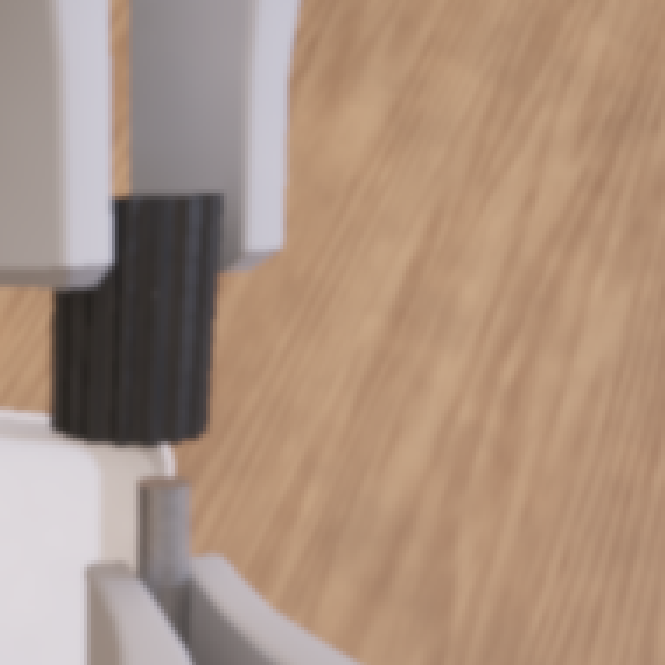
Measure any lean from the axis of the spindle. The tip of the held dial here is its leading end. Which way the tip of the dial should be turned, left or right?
It should be turned to the right.
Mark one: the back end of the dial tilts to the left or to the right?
right
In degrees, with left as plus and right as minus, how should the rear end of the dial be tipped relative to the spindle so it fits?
+3°
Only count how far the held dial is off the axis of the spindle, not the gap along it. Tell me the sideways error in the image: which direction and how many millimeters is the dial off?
Left, 3.8 mm
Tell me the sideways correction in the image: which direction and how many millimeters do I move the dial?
Right, 3.8 mm
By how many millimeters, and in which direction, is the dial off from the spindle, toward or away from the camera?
11.5 mm toward the camera
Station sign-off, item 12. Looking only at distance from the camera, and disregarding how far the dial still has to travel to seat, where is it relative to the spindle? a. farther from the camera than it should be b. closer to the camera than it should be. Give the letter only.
b
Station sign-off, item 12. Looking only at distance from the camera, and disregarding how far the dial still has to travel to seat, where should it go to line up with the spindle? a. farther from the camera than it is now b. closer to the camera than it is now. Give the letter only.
a
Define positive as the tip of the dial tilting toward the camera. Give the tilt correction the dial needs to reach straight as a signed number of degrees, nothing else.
2
